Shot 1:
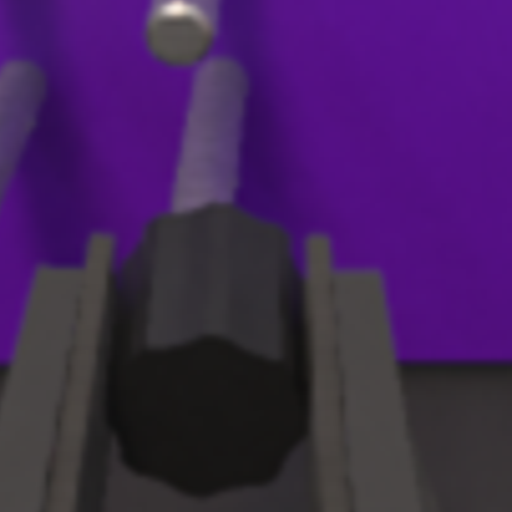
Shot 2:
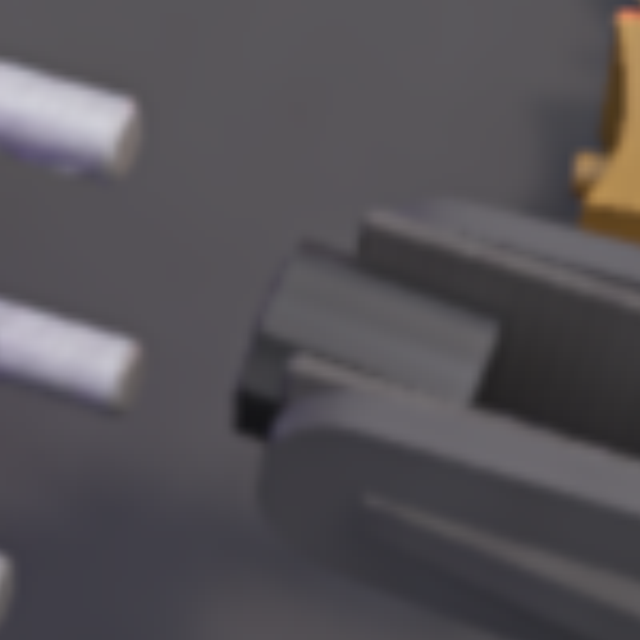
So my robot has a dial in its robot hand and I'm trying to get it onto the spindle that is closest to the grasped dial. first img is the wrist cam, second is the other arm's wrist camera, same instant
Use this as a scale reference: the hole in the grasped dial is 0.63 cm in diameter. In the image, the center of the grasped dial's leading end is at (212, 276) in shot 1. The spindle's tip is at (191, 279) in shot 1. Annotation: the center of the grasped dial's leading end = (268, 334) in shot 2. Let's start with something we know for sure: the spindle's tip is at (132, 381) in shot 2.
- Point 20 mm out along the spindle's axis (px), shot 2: (373, 456)
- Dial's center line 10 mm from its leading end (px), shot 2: (391, 380)
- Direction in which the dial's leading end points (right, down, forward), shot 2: [-0.93, -0.35, 0.11]
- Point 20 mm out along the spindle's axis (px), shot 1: (172, 416)
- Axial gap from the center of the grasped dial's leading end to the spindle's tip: 10.0 mm
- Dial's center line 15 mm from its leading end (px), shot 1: (206, 403)
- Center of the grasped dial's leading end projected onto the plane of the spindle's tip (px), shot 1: (219, 216)

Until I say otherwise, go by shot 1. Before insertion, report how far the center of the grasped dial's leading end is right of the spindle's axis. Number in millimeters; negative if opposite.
1.8

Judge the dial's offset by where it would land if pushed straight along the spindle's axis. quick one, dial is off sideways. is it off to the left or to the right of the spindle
to the right
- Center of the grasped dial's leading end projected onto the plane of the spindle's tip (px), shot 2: (146, 298)

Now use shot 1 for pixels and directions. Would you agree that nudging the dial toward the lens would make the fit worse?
Yes

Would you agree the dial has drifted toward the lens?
Yes

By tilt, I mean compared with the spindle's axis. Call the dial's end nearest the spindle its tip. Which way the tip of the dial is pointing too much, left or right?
It points too much to the left.

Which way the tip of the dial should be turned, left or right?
It should be turned to the right.

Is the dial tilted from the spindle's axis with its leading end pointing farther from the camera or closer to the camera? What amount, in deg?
Closer, 6.6°

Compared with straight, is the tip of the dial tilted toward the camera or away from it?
The tip is tilted 6.6° toward the camera.

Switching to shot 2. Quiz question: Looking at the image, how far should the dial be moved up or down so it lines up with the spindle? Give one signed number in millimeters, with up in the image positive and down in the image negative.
-6.5 mm

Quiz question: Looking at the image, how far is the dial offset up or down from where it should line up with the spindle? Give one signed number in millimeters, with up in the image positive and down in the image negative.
+6.5 mm

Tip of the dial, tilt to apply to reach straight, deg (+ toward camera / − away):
-6.2°

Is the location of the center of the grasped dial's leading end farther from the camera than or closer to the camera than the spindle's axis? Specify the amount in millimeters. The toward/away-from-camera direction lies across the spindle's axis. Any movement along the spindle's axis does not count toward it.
Closer, 2.8 mm
